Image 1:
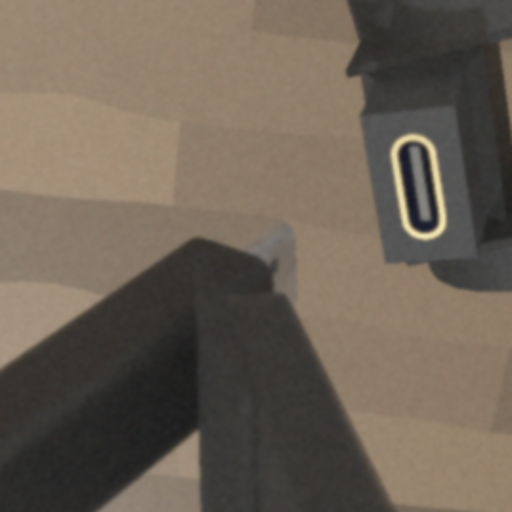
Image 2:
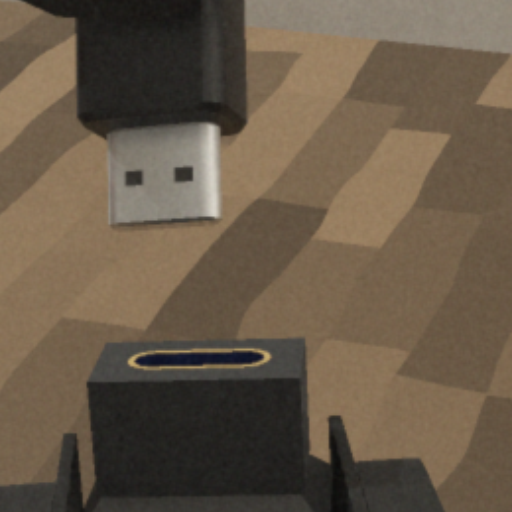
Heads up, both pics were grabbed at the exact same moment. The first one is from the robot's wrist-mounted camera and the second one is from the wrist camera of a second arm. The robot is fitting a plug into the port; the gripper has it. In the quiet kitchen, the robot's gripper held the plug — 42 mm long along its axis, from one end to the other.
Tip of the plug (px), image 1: (286, 263)
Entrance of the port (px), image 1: (418, 187)
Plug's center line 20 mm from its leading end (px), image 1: (129, 380)
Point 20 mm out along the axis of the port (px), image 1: (383, 297)
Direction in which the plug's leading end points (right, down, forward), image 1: [0.65, -0.42, 0.64]
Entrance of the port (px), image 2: (199, 359)
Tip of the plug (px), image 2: (165, 226)
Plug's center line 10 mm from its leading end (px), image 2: (162, 86)
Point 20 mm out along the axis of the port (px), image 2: (179, 51)
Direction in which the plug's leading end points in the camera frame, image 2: [0.03, 1.00, -0.09]
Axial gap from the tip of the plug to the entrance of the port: 6.2 mm
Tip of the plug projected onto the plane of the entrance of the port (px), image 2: (171, 310)
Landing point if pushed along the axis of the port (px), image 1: (300, 231)
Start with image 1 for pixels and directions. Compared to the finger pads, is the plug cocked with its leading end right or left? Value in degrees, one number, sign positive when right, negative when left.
45.2
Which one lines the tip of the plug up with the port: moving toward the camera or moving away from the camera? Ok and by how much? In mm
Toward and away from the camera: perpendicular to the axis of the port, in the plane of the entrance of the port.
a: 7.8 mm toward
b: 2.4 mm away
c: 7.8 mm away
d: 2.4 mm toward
a
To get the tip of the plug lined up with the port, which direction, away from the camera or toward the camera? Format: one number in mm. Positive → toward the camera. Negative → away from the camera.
7.8
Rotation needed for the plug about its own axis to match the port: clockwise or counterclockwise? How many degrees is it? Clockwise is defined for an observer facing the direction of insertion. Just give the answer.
10.3 deg counterclockwise
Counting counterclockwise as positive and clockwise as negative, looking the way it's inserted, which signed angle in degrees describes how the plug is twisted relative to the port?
-10.3°
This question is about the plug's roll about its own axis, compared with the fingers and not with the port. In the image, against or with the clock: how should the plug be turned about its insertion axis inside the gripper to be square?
with the clock
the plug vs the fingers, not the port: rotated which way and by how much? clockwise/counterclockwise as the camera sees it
counterclockwise, 5.0°
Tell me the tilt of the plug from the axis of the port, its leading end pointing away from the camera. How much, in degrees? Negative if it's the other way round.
-12.8
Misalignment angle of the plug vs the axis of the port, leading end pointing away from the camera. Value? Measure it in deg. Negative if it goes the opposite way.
-12.8
